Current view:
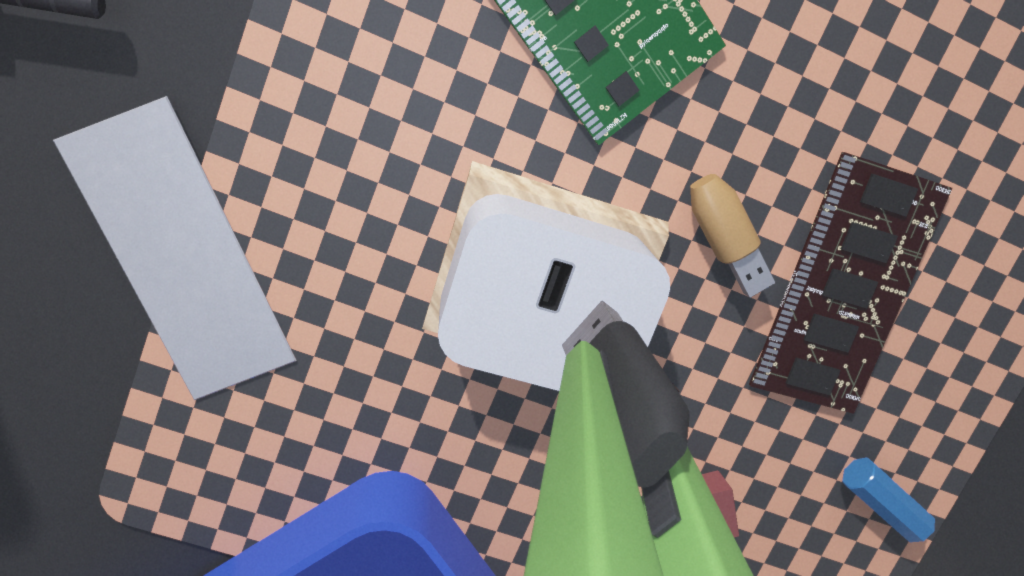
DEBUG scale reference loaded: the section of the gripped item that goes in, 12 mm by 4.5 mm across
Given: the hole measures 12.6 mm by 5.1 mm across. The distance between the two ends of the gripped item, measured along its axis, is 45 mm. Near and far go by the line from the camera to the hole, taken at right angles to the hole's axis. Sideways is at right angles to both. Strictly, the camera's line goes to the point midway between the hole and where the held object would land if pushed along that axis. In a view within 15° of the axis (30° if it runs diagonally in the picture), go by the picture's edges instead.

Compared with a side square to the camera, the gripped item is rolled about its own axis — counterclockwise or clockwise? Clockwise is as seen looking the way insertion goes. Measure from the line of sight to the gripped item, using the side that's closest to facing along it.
Counterclockwise
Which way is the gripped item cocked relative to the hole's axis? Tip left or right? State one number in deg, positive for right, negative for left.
-1
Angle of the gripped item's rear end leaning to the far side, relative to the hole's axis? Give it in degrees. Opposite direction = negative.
1
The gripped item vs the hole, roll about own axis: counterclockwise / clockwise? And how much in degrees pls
Clockwise, 22 degrees
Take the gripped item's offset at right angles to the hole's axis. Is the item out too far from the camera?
No
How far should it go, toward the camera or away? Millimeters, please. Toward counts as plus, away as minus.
-3 mm
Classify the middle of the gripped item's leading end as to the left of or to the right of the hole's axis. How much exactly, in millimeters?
Right, 3 mm
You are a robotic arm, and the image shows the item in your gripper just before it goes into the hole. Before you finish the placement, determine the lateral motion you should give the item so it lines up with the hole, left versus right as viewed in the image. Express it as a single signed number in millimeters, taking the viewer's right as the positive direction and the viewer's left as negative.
-3 mm
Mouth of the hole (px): (555, 285)
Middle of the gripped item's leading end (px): (589, 328)
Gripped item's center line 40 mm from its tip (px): (646, 438)
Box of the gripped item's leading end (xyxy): [560, 299, 618, 357]
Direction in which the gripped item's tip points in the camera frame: [-0.10, -0.34, 0.94]
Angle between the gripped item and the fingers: 10 degrees
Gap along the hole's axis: 38 mm
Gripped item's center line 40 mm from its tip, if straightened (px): (637, 437)
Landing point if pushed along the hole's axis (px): (563, 269)
